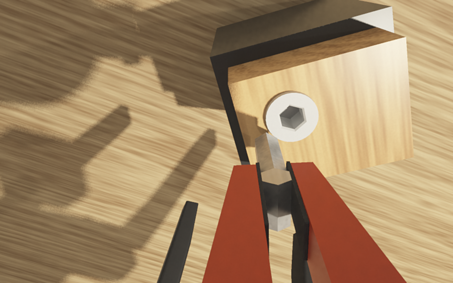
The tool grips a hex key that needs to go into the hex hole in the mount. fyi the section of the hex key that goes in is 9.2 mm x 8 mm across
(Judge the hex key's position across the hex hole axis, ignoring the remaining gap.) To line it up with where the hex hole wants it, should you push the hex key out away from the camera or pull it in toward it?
Pull in
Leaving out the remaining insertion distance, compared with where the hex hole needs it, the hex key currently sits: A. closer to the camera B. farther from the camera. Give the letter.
B
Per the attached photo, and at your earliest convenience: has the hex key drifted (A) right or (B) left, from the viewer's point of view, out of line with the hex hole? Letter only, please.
B
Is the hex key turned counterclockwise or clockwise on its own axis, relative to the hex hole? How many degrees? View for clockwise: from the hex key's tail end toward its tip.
clockwise, 12°
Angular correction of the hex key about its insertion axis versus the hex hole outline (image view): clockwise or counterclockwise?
counterclockwise
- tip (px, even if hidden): [265, 143]
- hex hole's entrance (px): [292, 118]
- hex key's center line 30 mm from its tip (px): [275, 187]
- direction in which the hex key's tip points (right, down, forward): [0.01, -0.42, 0.91]
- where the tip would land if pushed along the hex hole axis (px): [265, 140]
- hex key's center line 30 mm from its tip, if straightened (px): [275, 187]
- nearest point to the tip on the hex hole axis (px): [293, 120]
